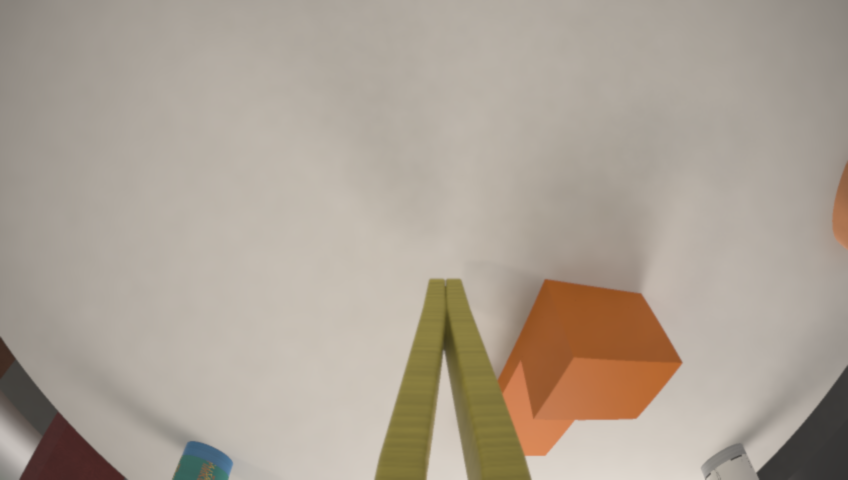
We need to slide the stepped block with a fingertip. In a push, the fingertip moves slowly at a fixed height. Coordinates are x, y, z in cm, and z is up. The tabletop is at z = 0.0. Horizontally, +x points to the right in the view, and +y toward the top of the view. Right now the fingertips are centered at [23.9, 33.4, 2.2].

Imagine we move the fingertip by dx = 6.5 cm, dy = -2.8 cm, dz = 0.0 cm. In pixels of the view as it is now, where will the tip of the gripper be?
[584, 347]

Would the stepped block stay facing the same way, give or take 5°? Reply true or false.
false
